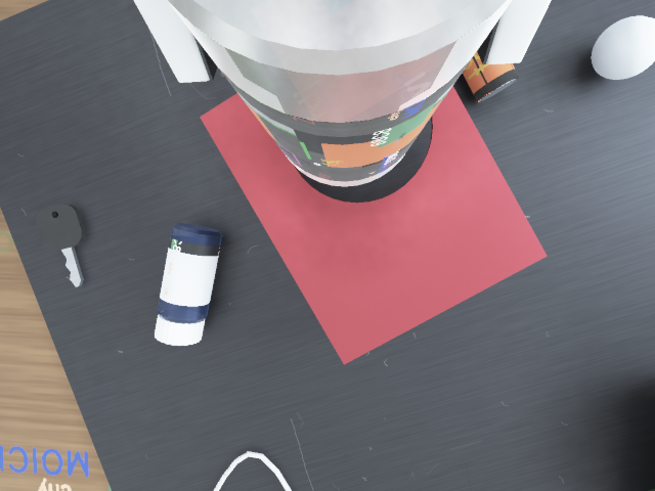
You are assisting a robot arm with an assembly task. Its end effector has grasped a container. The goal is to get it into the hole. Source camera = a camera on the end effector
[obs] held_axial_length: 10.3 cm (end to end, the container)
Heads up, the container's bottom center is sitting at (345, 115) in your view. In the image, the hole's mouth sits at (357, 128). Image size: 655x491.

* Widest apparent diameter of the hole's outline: 152 px
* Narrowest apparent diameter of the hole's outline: 147 px
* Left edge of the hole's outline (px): (284, 129)
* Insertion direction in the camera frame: [0.06, -0.07, 1.00]
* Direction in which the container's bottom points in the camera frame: [0.06, -0.02, 1.00]
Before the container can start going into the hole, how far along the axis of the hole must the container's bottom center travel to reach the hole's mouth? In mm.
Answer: Hard to tell from nearly end-on: roughly 8 to 26 mm. A look from the side would help.
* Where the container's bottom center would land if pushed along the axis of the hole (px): (345, 124)
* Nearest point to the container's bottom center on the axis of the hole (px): (358, 120)
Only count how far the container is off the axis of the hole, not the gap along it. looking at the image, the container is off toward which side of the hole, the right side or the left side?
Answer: the left side
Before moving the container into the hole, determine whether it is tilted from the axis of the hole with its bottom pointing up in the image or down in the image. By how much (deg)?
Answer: Down, 3 degrees
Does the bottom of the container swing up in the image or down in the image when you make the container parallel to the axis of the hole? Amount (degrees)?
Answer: Up, 3 degrees
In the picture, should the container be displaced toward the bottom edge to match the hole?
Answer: Yes
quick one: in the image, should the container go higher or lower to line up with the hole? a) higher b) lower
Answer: b
